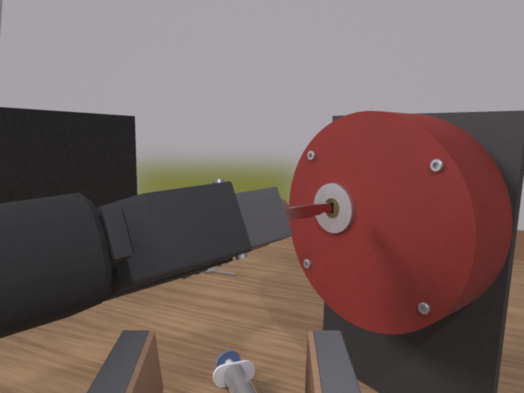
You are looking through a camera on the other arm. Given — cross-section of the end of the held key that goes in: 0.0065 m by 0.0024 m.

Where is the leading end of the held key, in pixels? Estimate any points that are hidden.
(330, 208)

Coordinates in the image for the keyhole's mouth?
(331, 208)

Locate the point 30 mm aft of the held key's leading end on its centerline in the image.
(289, 213)

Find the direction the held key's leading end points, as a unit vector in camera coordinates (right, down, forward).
[0.79, -0.08, 0.61]

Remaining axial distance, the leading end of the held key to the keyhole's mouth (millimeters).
19 mm

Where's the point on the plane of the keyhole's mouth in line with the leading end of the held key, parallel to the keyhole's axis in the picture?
(353, 204)

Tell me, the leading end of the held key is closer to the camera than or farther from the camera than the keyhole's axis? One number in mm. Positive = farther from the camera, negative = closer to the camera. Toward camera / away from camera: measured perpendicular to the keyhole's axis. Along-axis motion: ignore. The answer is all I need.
-17

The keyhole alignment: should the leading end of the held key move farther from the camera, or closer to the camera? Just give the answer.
Farther

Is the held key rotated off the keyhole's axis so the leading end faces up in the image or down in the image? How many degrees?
Down, 0.4°

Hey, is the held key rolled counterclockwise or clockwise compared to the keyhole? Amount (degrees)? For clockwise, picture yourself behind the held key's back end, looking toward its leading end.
Can't tell exactly from this view: somewhere between 9.0° clockwise and 21.0° counterclockwise. A closer look or another angle would help.

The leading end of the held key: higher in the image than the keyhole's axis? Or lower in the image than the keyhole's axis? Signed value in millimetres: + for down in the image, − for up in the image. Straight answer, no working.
0

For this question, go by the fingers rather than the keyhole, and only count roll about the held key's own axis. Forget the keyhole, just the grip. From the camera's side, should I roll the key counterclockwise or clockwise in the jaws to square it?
counterclockwise
